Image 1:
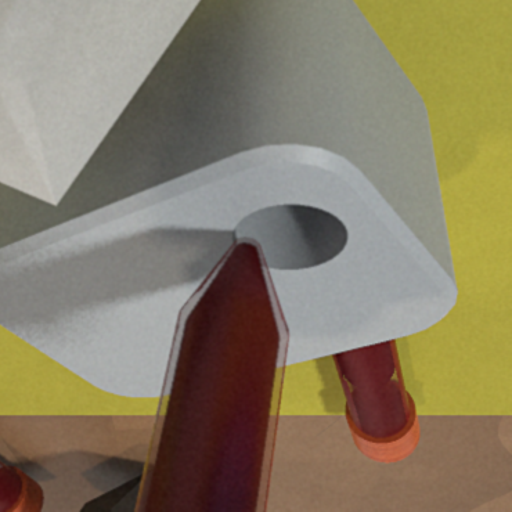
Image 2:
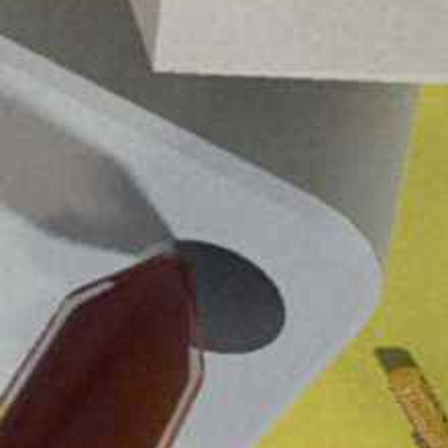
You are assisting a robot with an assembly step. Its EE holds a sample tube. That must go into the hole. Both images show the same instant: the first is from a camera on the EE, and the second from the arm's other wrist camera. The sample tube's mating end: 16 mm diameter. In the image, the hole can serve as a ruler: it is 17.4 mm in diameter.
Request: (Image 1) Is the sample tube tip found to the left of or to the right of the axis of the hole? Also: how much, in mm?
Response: Left, 6 mm
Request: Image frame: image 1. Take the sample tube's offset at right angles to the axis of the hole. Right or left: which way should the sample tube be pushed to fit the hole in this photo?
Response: It should be pushed to the right.
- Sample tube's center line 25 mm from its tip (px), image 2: (88, 417)
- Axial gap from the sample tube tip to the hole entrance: 2 mm
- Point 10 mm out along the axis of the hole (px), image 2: (184, 364)
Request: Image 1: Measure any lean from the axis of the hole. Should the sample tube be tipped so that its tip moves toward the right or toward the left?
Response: Its tip should move toward the left.
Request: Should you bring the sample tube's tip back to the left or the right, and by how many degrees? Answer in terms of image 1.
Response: The left, 8°
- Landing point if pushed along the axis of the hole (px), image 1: (247, 236)
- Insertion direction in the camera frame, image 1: [0.09, -0.78, 0.62]
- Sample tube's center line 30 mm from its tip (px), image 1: (214, 429)
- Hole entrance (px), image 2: (206, 298)
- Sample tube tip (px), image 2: (174, 266)
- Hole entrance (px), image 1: (289, 238)
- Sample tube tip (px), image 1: (247, 244)
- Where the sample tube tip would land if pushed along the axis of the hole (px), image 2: (177, 256)
